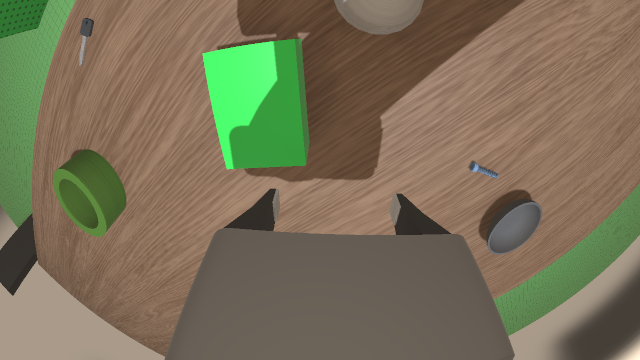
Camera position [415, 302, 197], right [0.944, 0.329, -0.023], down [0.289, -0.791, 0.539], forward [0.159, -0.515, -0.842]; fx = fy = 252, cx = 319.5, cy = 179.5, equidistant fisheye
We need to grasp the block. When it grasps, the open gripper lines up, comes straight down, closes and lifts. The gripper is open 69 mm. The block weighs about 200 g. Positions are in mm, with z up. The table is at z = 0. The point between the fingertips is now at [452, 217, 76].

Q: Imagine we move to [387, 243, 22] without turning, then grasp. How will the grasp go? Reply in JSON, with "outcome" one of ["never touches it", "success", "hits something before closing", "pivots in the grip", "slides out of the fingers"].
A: {"outcome": "success"}
